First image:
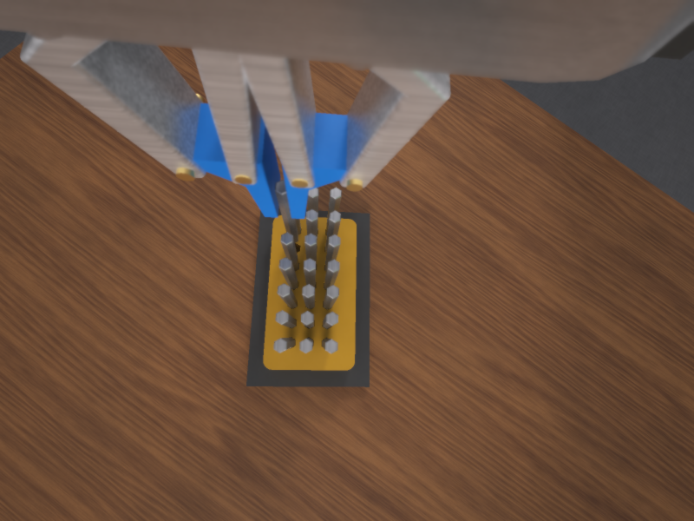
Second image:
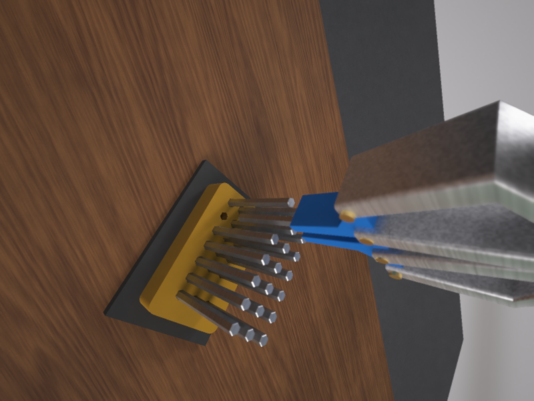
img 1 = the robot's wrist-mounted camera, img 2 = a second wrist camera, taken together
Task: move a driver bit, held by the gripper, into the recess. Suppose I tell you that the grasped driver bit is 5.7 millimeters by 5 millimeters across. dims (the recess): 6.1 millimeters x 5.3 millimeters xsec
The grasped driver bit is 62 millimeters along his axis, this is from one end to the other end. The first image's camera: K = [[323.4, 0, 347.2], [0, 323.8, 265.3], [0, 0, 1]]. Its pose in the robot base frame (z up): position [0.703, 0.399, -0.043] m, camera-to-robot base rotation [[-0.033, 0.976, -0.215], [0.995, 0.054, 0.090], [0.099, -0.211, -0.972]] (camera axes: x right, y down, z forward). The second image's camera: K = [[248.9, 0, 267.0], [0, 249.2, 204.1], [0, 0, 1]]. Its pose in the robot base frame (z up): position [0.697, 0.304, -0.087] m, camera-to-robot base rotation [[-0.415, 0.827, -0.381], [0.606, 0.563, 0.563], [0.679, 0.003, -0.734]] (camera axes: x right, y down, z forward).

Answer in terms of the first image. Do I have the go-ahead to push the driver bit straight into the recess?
Yes. It's lined up and straight, so slide it straight in.
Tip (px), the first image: (293, 238)
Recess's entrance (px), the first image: (295, 248)
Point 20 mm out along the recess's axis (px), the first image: (293, 238)
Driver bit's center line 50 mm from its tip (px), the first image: (285, 200)
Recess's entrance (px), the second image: (224, 216)
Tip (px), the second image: (241, 217)
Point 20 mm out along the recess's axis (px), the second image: (242, 217)
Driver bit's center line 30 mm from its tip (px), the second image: (275, 220)
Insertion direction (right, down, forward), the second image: [-0.68, 0.00, 0.73]
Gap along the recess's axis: 19.2 mm
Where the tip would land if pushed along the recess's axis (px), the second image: (224, 216)
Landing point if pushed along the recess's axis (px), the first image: (295, 248)
